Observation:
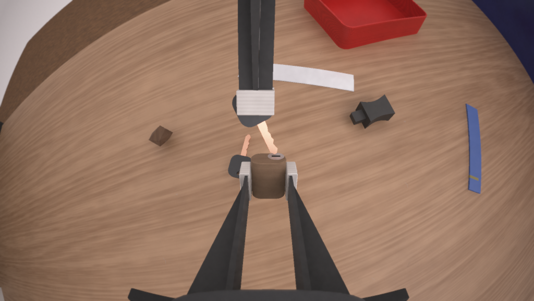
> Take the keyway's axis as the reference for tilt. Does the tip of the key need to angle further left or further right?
Further left
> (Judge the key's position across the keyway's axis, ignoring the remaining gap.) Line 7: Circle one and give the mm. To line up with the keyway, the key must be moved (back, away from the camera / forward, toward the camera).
Forward, toward the camera, 2.8 mm
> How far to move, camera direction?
2.8 mm toward the camera.
